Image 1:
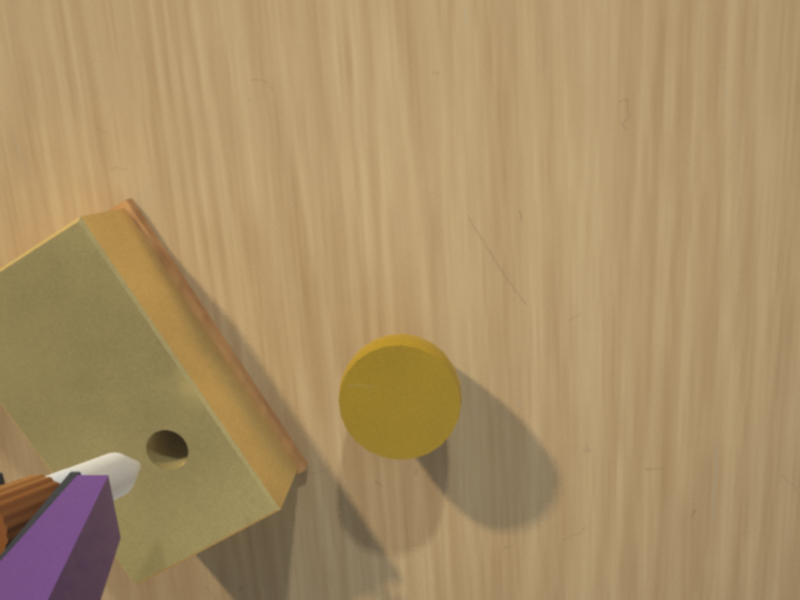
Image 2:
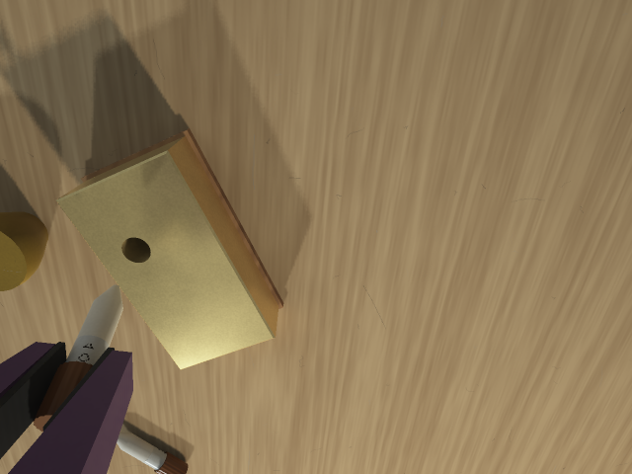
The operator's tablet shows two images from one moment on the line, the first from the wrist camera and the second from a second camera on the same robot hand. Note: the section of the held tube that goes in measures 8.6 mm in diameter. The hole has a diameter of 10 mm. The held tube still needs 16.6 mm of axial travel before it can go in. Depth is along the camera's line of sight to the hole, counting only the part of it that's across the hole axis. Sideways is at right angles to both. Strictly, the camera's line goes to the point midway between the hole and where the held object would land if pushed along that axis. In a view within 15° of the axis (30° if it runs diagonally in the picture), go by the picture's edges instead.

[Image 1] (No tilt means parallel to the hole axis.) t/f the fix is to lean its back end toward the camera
false
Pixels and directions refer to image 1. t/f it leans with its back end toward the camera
true
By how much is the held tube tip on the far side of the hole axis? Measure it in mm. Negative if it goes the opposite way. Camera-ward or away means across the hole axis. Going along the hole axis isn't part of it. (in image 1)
-3.5
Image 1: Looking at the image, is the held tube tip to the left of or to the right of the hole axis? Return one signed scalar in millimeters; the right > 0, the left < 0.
-2.7
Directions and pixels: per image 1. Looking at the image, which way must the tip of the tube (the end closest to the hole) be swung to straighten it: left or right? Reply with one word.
left
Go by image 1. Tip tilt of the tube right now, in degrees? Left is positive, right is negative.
-13°
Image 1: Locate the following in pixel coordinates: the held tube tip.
(135,466)
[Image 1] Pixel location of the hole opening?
(167,450)
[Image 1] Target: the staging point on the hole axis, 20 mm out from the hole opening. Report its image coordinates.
(128,493)
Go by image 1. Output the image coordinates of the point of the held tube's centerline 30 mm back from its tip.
(38,507)
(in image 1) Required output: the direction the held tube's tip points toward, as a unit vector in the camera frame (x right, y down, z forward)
[0.13, 0.03, 0.99]
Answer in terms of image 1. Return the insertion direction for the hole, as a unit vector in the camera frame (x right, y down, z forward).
[0.05, -0.22, 0.97]
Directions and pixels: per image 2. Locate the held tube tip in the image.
(116,287)
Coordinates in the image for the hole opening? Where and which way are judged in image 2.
(136,250)
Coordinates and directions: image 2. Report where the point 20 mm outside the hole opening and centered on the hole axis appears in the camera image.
(111,281)
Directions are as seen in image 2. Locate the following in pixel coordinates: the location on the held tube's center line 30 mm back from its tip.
(80,372)
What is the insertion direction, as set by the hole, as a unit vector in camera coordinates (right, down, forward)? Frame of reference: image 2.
[0.00, -0.44, 0.90]
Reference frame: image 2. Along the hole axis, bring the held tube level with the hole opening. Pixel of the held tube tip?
(135,261)
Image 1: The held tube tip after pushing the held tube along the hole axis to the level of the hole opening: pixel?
(167,432)
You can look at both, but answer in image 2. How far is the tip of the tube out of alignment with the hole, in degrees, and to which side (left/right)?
12 degrees, left
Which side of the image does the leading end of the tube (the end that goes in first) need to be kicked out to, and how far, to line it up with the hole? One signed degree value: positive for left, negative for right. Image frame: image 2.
-12°
